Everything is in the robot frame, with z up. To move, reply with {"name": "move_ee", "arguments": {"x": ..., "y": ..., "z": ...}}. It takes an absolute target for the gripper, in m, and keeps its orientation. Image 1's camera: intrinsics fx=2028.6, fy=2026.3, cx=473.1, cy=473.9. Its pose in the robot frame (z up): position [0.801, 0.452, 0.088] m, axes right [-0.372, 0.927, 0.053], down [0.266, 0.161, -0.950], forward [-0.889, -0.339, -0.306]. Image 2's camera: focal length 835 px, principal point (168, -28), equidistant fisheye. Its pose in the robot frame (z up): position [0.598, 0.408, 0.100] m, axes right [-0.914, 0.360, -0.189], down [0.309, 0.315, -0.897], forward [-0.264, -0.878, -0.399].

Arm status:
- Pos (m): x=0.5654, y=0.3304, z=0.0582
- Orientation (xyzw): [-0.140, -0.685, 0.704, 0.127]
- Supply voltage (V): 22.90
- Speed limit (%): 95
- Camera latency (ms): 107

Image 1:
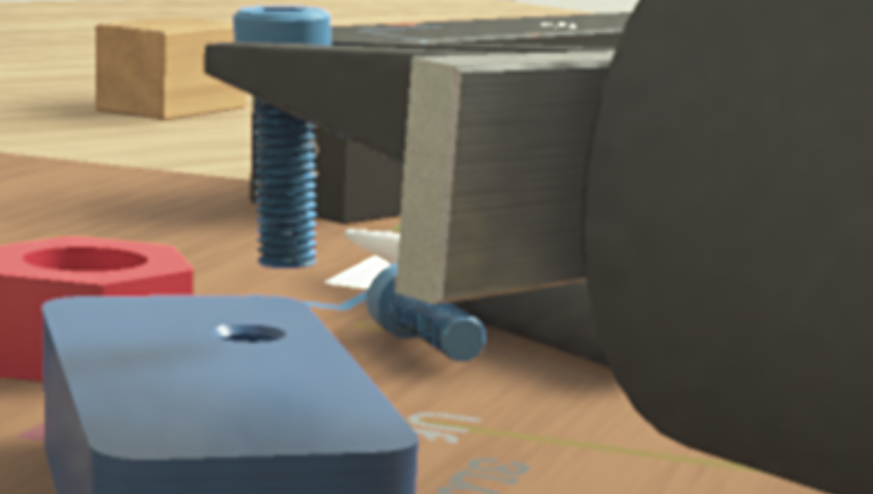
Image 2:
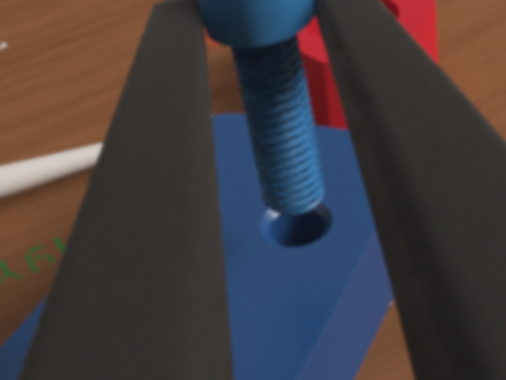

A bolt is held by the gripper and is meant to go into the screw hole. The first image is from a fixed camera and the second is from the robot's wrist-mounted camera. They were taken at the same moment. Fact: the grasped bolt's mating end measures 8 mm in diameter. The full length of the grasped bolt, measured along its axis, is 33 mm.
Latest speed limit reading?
95%

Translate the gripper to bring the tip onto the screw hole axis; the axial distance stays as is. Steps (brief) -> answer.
Now at x=0.5654, y=0.3304, z=0.0582
Move by x=-0.0028, y=-0.0068, z=0.0000
x: 0.5654 - 0.0028 = 0.5626
y: 0.3304 - 0.0068 = 0.3236
z: 0.0582 + 0.0000 = 0.0582
Answer: {"name": "move_ee", "arguments": {"x": 0.5626, "y": 0.3236, "z": 0.0582}}
